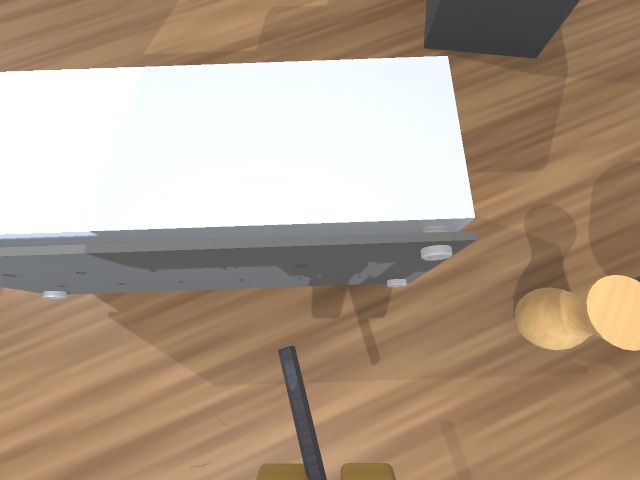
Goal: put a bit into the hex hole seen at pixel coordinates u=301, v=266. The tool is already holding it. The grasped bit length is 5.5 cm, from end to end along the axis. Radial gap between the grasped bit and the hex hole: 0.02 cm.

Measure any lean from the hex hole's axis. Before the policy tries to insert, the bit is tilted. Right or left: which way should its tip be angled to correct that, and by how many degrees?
Right, 13 degrees

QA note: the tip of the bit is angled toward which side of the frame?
Left

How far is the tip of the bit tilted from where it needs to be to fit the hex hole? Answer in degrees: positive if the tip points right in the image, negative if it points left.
-13°

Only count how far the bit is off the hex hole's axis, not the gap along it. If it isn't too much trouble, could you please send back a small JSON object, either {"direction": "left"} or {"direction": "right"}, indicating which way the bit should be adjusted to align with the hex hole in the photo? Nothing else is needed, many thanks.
{"direction": "right"}

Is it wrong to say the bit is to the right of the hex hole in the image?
Yes

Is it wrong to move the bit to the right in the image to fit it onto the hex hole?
No

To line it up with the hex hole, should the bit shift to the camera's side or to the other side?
the other side
